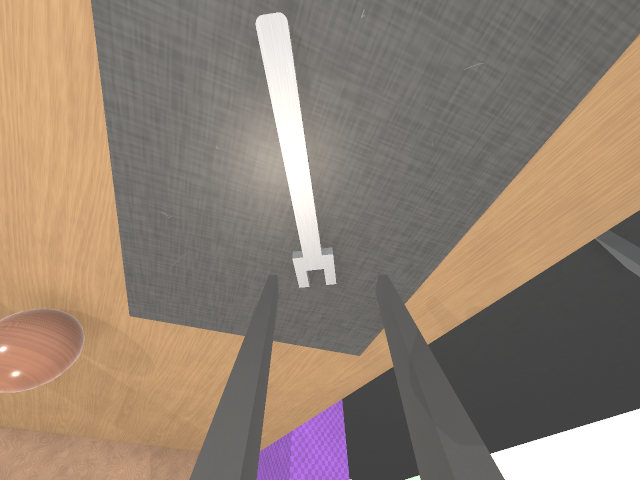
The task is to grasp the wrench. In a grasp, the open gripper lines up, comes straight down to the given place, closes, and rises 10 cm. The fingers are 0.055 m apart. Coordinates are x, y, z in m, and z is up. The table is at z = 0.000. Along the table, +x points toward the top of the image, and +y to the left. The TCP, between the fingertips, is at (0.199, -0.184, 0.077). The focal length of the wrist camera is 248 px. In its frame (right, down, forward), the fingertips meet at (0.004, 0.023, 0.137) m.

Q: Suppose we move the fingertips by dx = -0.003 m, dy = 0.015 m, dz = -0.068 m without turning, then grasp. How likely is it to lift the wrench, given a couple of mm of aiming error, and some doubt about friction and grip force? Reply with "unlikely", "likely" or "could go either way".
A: could go either way

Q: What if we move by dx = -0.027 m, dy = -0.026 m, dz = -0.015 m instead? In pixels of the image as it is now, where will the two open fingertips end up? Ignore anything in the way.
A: (324, 294) and (405, 293)

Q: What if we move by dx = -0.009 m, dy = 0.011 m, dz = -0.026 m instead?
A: (265, 264) and (349, 264)

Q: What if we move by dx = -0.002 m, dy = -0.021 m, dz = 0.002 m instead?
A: (317, 285) and (415, 285)

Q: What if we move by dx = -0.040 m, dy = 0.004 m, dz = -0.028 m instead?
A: (282, 292) and (356, 292)
